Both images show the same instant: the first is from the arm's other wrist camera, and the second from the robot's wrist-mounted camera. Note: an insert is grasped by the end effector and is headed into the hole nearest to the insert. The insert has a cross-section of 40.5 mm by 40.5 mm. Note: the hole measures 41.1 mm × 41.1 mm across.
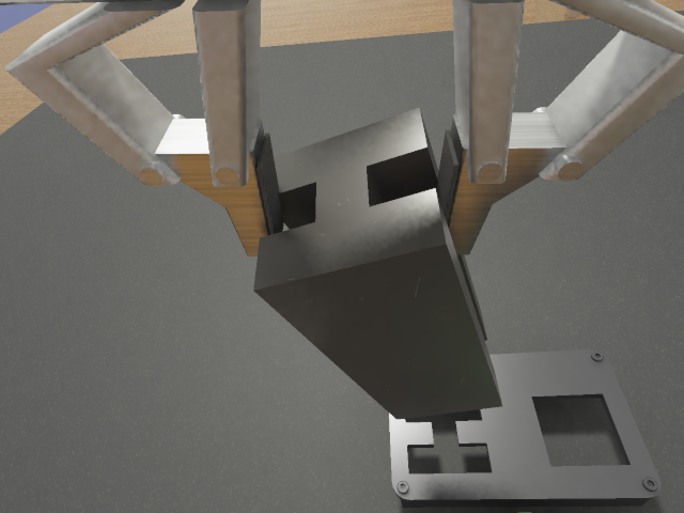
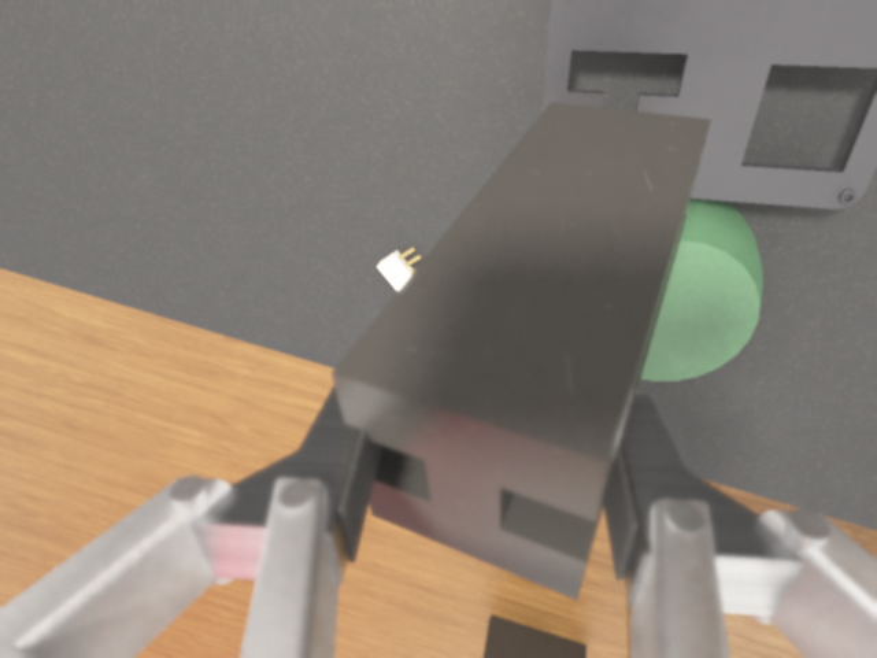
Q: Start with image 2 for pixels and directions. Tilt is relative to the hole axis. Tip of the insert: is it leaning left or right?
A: Right.
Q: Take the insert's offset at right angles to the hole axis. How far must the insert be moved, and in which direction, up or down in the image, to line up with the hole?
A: 0.9 mm up
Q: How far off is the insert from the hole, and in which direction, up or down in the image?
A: 0.9 mm down
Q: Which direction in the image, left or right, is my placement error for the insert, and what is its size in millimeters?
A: Left, 2.4 mm
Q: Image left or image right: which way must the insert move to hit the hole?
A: Image right
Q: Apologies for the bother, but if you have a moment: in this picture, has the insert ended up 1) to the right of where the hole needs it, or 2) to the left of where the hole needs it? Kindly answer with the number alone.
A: 2
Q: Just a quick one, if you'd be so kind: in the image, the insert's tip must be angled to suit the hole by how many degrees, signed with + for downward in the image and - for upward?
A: +8.1°
